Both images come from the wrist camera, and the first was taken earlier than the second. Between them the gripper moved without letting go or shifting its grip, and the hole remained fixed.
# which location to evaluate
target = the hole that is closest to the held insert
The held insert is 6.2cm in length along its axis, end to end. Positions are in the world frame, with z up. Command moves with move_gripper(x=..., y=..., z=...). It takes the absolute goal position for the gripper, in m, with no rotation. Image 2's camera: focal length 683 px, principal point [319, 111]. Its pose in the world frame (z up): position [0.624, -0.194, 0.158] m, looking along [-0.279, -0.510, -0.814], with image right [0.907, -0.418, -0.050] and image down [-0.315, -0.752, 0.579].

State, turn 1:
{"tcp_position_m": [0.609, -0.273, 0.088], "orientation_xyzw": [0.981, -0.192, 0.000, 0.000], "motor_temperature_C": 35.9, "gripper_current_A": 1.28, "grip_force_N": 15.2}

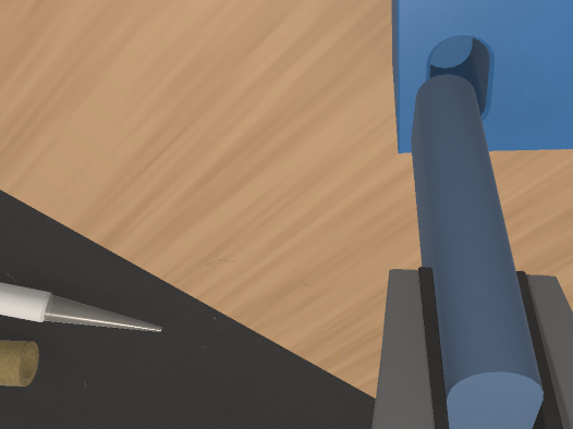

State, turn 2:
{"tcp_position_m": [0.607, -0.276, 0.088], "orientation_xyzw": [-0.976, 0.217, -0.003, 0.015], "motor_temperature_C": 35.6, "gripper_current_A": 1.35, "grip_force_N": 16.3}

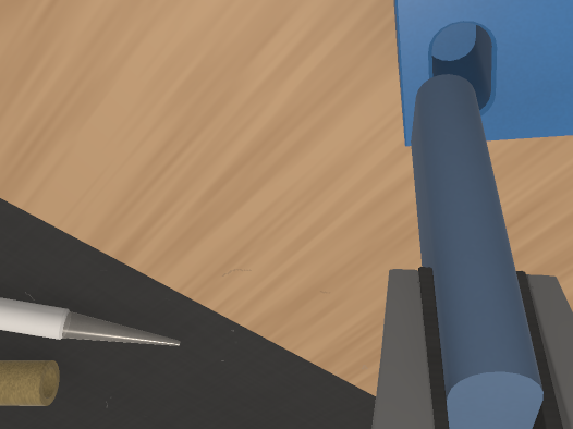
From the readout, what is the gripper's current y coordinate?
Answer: -0.276 m
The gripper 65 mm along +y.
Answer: move_gripper(x=0.607, y=-0.211, z=0.088)
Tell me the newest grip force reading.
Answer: 16.3 N
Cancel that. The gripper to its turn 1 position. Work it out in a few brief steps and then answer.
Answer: Now at [0.607, -0.276, 0.088]
Move by [0.002, 0.003, 0.000]
x: 0.607 + 0.002 = 0.609
y: -0.276 + 0.003 = -0.273
z: 0.088 + 0.000 = 0.088
Final answer: move_gripper(x=0.609, y=-0.273, z=0.088)
